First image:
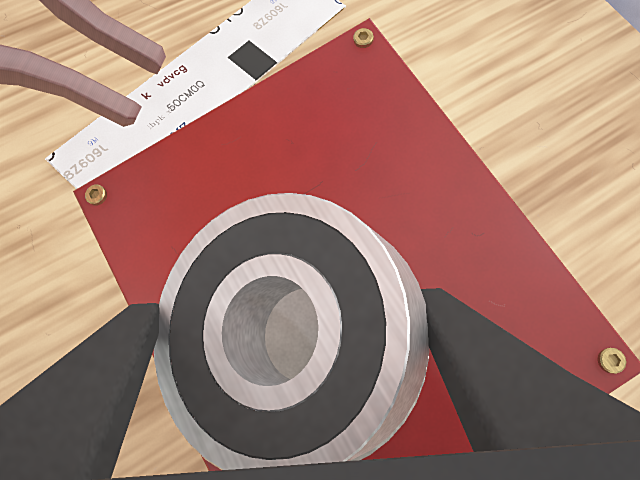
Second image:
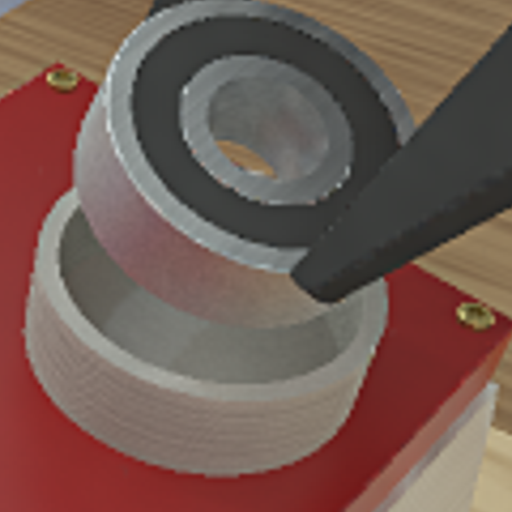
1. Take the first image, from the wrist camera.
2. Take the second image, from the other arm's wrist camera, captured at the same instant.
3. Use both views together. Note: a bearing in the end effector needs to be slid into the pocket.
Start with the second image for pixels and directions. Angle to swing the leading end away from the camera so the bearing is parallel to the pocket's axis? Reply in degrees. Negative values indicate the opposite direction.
-12

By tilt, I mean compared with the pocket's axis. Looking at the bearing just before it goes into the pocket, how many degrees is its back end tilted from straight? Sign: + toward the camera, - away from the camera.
+12°

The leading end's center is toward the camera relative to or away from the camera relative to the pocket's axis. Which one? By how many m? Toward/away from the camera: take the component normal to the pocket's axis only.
away, 0.0022 m

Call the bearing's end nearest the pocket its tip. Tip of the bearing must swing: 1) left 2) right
2

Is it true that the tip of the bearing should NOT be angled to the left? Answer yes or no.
yes

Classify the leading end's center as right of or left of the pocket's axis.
left

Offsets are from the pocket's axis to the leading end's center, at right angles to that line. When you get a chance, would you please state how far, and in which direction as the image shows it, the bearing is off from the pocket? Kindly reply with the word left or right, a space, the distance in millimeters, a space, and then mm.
left 1.1 mm
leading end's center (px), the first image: [306, 334]
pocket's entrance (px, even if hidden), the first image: [302, 339]
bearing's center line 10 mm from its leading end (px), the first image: [282, 331]
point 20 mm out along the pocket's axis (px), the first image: [287, 328]
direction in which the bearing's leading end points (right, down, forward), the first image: [0.38, 0.21, 0.90]
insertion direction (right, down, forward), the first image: [0.10, 0.28, 0.96]
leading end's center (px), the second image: [226, 189]
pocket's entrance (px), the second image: [211, 270]
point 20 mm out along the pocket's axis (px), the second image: [242, 165]
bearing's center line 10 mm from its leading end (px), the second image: [253, 148]
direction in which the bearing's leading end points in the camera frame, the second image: [-0.19, 0.47, 0.86]
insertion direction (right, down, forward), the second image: [-0.07, 0.69, 0.72]
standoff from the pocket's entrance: 0.0136 m
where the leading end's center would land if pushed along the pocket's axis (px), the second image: [207, 258]
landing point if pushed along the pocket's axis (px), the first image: [314, 341]
